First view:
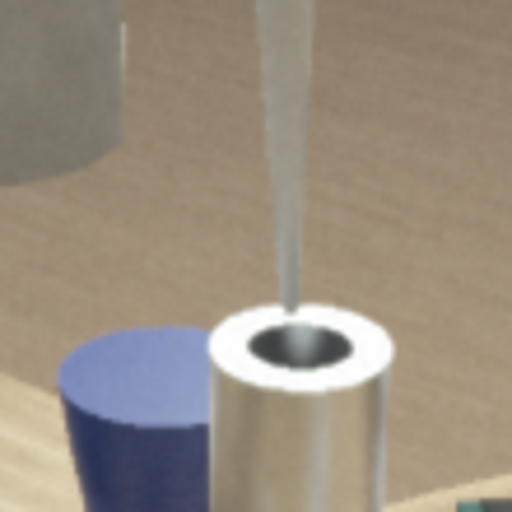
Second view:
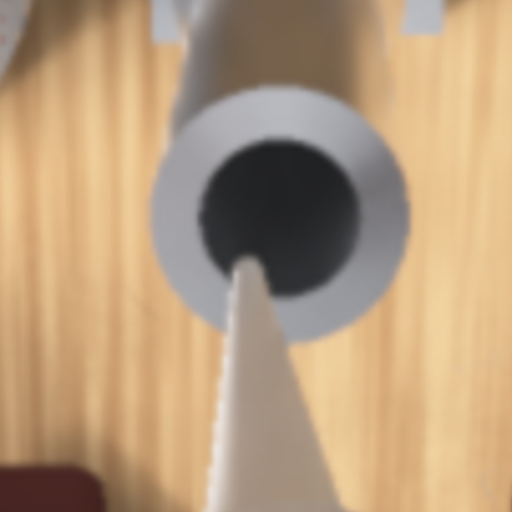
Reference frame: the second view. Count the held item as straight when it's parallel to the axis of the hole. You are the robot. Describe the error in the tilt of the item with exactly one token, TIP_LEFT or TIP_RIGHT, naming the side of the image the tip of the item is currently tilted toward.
TIP_LEFT
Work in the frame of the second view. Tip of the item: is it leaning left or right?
Left.
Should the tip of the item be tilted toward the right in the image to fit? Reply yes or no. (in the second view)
yes
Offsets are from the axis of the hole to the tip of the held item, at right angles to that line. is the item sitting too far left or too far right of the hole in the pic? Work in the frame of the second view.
too far left
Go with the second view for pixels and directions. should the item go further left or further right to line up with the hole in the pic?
further right
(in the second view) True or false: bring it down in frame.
False
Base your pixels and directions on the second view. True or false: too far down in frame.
True
